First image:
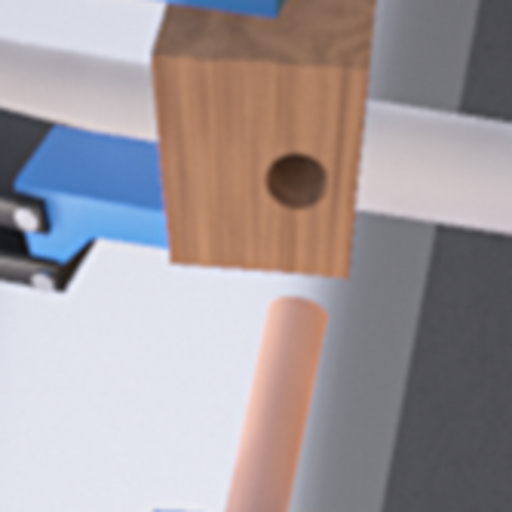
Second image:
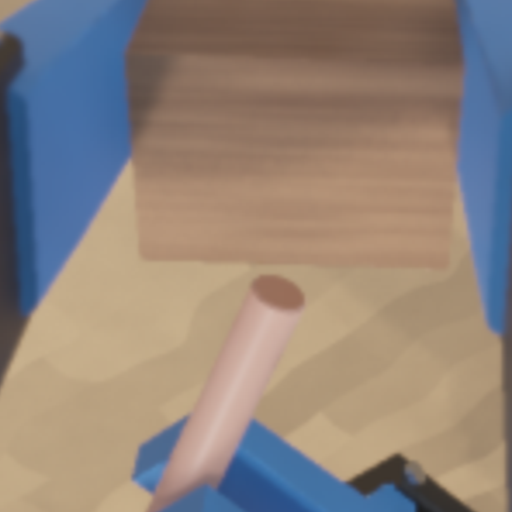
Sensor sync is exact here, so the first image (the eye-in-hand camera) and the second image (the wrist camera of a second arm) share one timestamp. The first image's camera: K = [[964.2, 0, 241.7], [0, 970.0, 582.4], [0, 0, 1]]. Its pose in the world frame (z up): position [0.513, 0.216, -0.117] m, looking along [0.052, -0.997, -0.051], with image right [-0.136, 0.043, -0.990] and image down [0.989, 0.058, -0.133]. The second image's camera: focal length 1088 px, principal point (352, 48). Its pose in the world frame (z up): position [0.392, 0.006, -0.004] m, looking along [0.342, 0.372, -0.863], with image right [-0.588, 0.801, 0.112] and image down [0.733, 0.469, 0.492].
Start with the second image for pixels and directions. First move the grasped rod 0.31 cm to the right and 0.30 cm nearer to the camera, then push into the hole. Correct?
Not yet. Tilt the grasped rod's back end 22° to the right and 4° further from the camera, pivoting on its tip. Then make that move, and slide it straight in.

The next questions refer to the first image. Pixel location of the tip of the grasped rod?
(298, 309)

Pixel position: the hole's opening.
(296, 182)

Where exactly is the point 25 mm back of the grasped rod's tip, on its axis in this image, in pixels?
(264, 473)

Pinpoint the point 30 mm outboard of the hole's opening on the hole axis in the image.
(275, 317)

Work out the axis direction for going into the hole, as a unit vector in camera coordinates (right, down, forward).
[0.13, -0.84, 0.52]

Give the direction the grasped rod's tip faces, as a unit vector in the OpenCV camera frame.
[0.20, -0.96, 0.17]

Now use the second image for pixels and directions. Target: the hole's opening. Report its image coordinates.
(302, 165)

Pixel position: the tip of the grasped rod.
(280, 291)

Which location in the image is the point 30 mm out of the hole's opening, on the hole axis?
(301, 334)

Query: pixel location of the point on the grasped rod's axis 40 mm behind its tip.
(188, 483)

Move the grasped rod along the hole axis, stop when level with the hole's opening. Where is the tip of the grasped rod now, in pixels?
(279, 153)

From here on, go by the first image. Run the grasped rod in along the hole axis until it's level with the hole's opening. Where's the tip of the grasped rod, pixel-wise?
(313, 201)
